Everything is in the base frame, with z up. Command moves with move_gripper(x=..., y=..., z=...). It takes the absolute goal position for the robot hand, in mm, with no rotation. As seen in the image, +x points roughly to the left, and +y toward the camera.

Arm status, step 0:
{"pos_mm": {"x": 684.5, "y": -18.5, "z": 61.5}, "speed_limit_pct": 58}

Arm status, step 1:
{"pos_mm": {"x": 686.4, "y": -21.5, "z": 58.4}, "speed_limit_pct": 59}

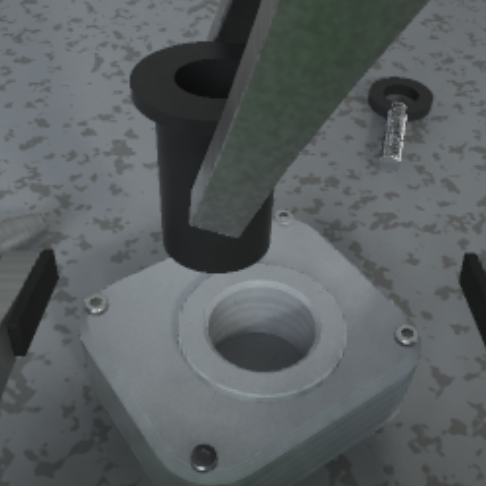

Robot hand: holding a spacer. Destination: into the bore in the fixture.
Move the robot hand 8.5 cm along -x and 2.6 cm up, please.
move_gripper(x=601.4, y=-21.5, z=84.4)
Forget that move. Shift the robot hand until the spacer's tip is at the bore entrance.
move_gripper(x=678.0, y=-22.0, z=36.7)
